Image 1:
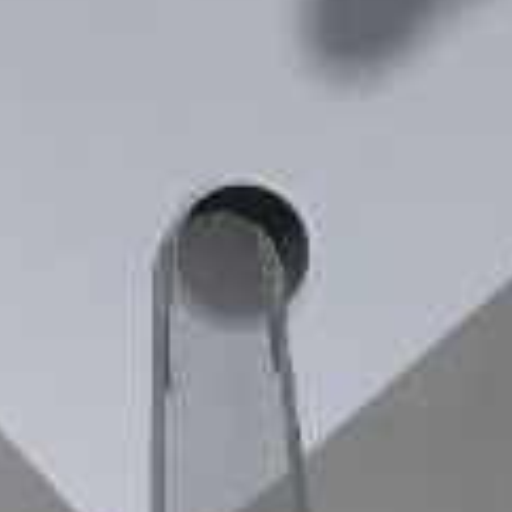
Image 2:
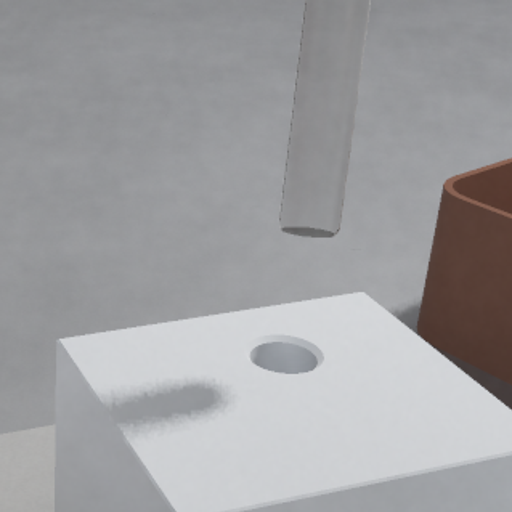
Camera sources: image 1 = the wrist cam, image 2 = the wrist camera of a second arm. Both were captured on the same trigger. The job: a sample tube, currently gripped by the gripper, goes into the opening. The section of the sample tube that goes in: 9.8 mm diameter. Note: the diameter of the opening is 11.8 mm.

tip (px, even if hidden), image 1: (216, 269)
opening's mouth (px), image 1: (242, 254)
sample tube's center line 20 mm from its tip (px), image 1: (222, 374)
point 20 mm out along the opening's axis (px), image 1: (240, 288)
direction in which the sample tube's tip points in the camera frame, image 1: [-0.04, -0.54, 0.84]
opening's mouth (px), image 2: (284, 353)
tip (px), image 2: (308, 232)
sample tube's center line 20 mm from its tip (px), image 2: (324, 107)
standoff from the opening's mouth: 24.4 mm
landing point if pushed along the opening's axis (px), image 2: (291, 361)
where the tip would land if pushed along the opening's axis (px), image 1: (221, 229)
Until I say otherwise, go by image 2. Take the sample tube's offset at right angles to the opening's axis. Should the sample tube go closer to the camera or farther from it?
Farther
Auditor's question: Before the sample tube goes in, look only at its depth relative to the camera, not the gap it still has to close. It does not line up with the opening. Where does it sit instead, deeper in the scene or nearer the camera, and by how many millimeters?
Nearer the camera, 2.3 mm
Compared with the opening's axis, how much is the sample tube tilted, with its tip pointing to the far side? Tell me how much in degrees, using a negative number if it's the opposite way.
-13
